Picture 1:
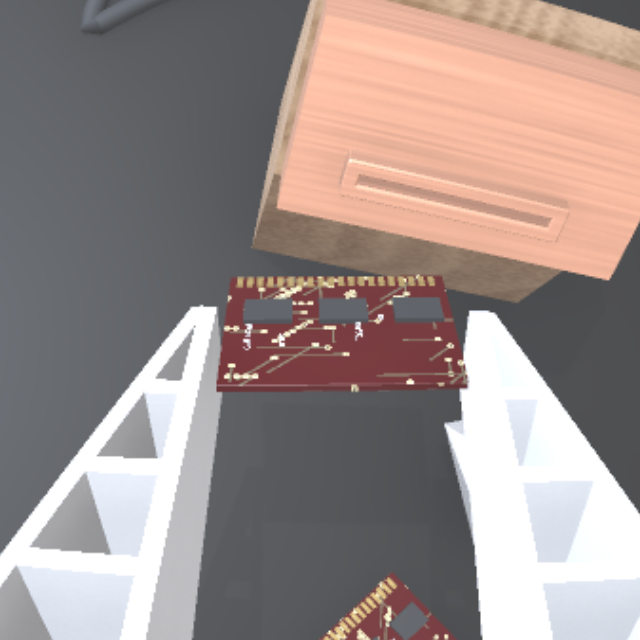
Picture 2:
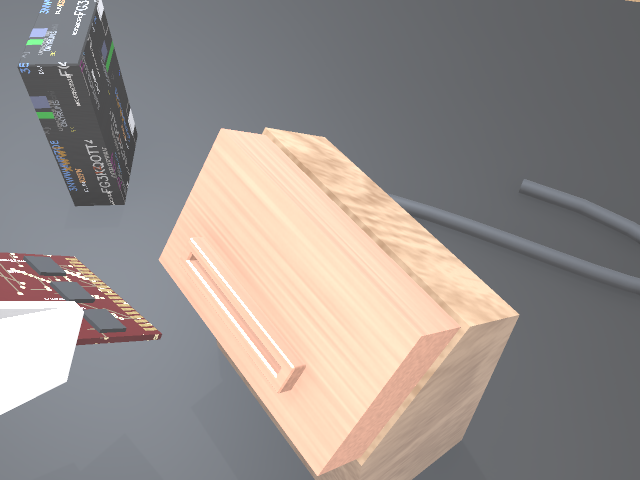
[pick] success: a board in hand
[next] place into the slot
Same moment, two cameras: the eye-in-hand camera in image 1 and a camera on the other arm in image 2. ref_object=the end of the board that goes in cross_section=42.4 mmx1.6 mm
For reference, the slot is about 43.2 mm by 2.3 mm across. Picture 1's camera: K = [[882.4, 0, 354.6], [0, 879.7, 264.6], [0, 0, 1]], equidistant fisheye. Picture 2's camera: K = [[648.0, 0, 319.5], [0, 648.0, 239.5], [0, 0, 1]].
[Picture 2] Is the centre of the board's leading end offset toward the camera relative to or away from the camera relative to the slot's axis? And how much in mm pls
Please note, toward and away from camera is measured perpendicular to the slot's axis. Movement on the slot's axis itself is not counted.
25.4 mm away
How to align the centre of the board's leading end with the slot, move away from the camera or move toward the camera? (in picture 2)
toward
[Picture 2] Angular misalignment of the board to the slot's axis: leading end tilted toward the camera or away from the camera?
away
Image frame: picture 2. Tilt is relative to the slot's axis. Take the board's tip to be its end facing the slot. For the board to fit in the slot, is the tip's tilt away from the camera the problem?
Yes
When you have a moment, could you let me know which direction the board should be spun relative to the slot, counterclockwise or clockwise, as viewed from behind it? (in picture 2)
Clockwise
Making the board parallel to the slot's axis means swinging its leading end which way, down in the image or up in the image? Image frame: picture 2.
up
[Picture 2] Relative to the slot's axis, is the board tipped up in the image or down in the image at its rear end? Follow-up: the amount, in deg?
4° up
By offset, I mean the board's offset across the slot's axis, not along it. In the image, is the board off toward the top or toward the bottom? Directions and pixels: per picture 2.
Top
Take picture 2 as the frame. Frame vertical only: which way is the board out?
Toward the top
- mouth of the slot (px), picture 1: (457, 203)
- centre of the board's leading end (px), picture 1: (336, 279)
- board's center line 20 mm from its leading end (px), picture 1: (340, 335)
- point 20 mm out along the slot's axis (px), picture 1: (466, 258)
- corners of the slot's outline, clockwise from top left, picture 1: (360, 176), (551, 220), (547, 228), (357, 185)
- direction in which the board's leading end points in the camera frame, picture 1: [-0.05, -0.50, 0.87]
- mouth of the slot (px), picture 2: (230, 310)
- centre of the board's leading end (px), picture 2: (115, 295)
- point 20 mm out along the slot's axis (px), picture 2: (166, 319)
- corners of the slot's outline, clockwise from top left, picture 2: (190, 254), (280, 368), (275, 375), (187, 260)
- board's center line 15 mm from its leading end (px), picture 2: (64, 295)
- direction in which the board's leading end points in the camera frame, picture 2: [0.58, 0.07, 0.81]
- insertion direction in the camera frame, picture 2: [0.65, -0.01, 0.76]
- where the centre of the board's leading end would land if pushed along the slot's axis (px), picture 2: (169, 290)
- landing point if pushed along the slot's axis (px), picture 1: (338, 230)
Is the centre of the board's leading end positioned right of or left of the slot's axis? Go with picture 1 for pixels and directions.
left
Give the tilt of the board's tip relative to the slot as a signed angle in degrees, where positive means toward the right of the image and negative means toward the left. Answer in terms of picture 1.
-3°
